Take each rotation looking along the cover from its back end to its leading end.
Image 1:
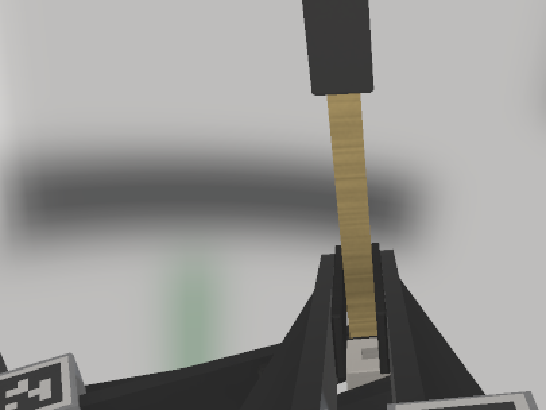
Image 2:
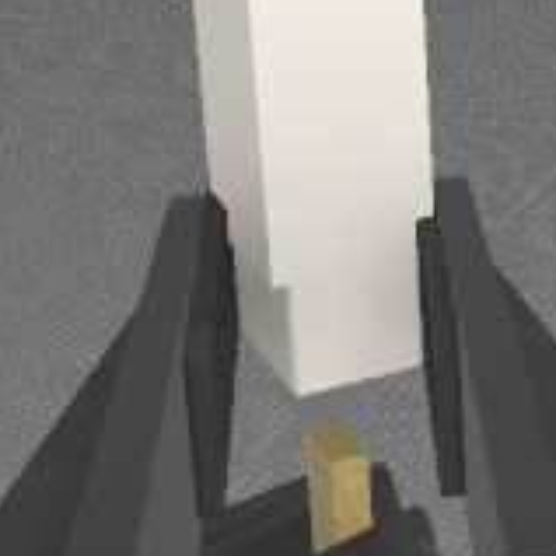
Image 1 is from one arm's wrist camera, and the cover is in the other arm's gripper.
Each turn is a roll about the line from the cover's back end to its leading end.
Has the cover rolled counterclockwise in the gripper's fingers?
Yes
